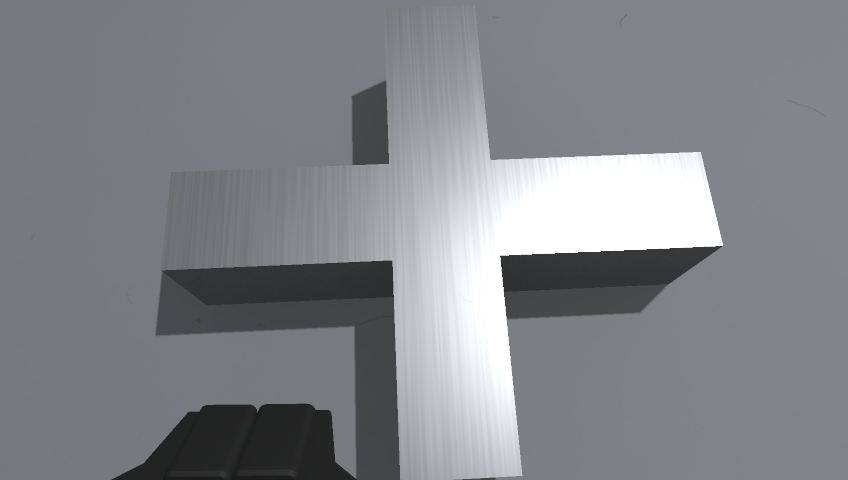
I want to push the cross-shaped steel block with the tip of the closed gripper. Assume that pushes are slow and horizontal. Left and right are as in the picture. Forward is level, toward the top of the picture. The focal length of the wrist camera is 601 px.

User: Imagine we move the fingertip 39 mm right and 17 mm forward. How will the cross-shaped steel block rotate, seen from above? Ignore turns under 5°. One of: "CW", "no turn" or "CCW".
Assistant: CCW
